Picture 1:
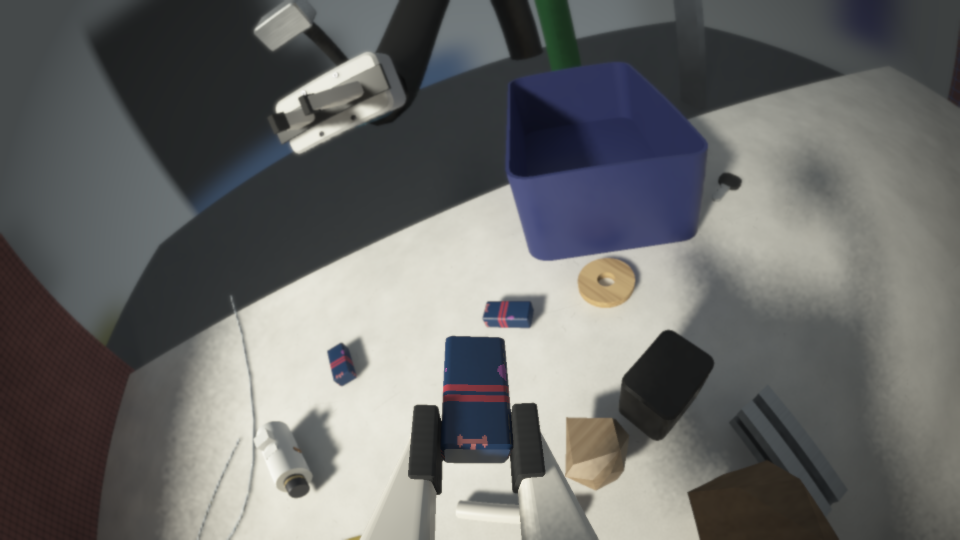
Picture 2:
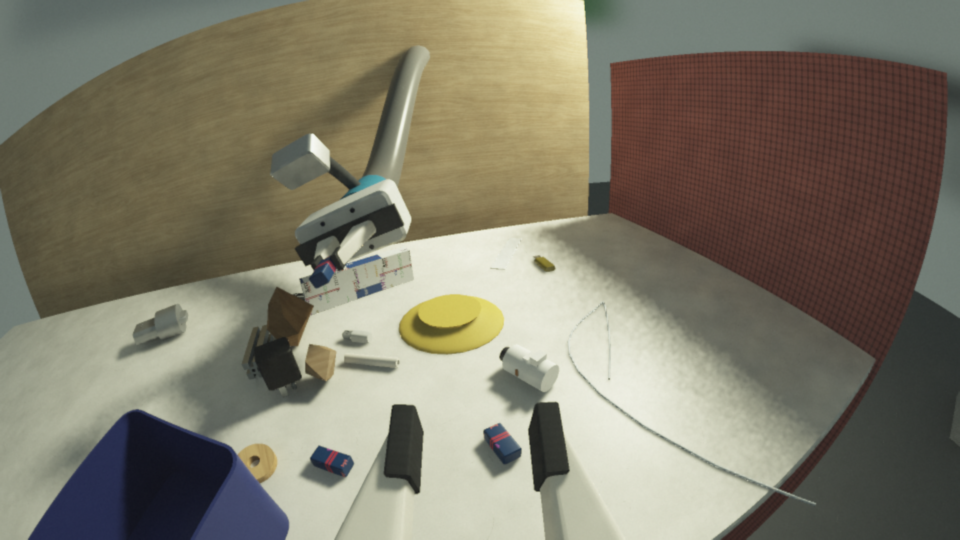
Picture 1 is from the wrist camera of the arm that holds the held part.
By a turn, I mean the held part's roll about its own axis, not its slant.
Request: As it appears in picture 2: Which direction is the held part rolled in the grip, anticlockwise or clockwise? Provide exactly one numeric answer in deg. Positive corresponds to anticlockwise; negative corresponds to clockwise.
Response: +4.0

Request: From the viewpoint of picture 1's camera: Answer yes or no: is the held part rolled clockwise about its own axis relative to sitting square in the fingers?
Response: yes

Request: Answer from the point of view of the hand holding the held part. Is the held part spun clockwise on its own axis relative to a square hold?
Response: yes

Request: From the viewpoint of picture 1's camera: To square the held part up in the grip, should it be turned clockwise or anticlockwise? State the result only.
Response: anticlockwise
